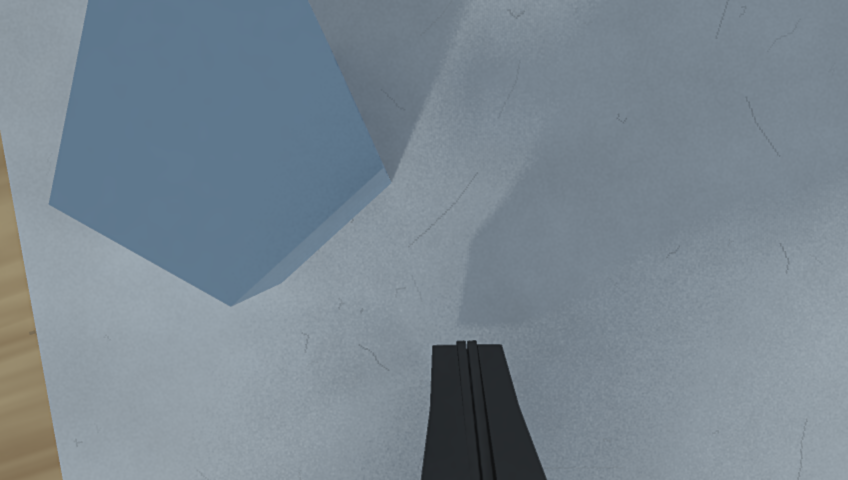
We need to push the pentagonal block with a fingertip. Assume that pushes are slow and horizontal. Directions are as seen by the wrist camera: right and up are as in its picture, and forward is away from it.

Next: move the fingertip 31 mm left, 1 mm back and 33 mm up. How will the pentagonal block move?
It slides along with almost no turn.

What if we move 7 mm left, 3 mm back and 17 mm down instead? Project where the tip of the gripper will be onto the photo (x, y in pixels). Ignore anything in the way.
[431, 457]

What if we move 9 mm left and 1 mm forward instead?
[417, 361]

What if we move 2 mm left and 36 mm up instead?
[452, 183]
